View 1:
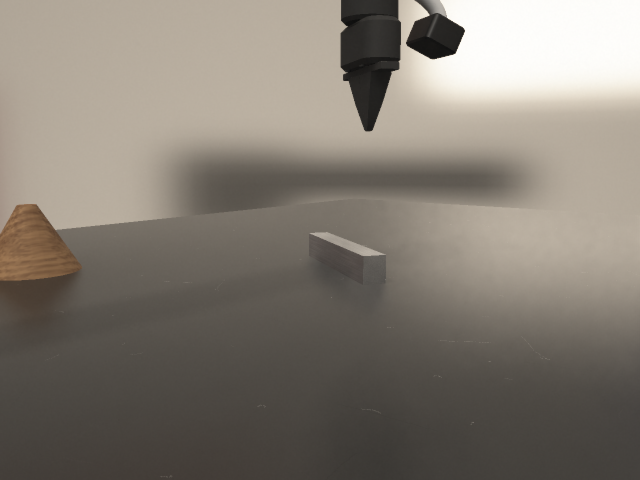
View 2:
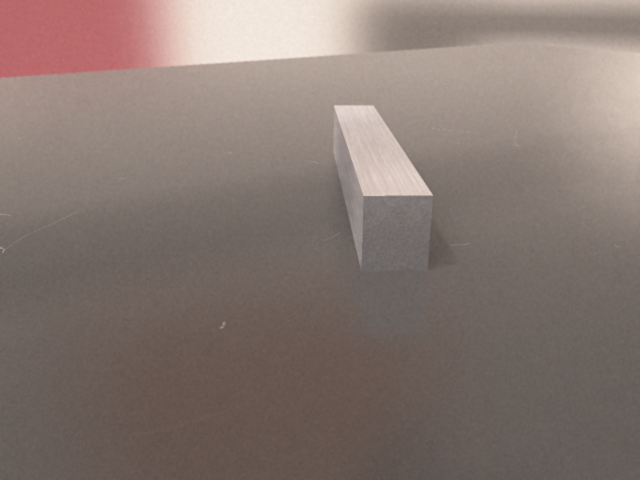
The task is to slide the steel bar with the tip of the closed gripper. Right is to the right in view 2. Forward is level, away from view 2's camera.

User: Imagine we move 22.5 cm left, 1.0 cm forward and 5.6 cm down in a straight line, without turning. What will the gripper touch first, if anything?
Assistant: Nothing
